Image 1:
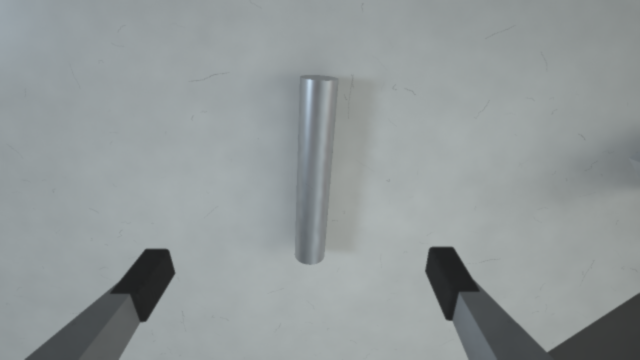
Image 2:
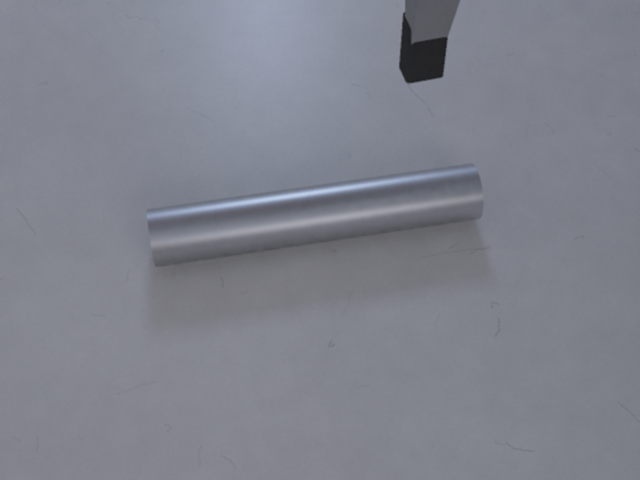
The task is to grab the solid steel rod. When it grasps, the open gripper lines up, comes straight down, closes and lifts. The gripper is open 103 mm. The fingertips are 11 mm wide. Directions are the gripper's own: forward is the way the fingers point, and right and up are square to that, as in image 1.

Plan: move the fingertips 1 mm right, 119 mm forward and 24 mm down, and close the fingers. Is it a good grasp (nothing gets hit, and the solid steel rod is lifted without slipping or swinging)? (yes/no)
no

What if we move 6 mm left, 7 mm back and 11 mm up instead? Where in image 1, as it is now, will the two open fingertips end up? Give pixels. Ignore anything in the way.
[142, 251] and [419, 249]

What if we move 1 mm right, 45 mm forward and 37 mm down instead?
[221, 260] and [396, 259]

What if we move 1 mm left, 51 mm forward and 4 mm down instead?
[211, 206] and [396, 204]

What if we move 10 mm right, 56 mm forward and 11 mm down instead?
[234, 212] and [411, 210]

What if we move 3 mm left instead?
[166, 261] and [420, 259]

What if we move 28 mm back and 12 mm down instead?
[146, 343] and [446, 342]

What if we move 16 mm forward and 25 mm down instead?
[197, 280] and [409, 278]
